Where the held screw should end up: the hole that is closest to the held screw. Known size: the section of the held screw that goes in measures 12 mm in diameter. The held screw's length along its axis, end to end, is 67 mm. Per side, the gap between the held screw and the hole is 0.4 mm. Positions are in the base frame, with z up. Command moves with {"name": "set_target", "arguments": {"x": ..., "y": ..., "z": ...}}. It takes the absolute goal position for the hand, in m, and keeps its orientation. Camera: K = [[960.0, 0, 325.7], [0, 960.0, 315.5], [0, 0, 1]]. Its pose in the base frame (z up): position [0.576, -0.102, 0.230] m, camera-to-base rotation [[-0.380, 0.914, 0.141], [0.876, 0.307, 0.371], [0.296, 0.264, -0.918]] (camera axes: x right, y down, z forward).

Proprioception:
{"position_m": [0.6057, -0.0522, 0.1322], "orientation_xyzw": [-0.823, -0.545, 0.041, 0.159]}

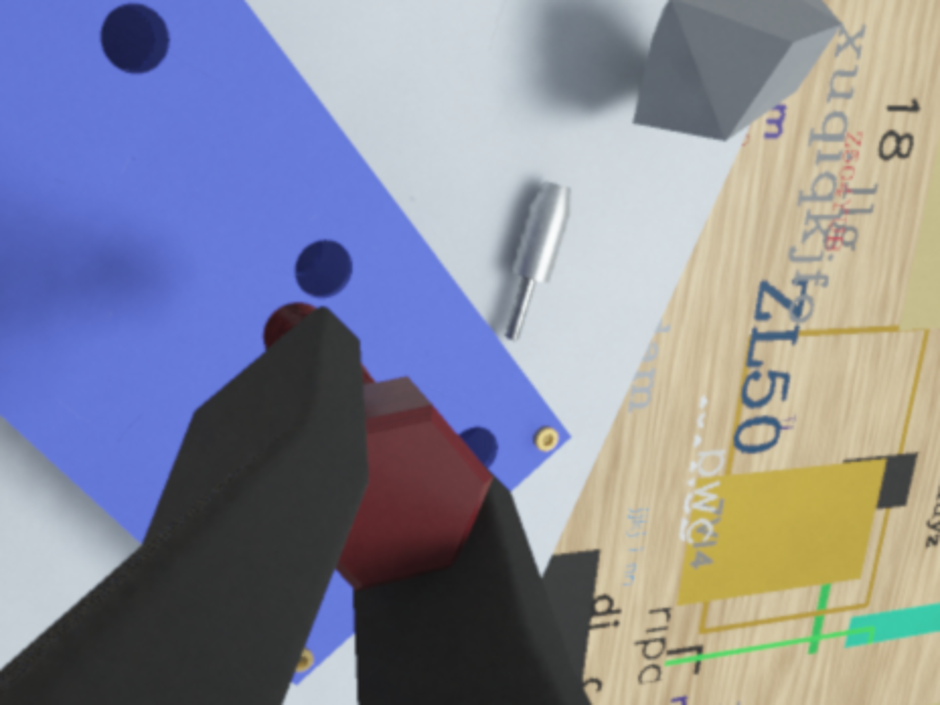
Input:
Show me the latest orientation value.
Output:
[-0.823, -0.545, 0.041, 0.159]
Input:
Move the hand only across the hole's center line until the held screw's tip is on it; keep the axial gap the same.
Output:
{"name": "set_target", "arguments": {"x": 0.5978, "y": -0.0372, "z": 0.1322}}
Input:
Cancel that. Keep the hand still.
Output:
{"name": "set_target", "arguments": {"x": 0.6057, "y": -0.0522, "z": 0.1322}}
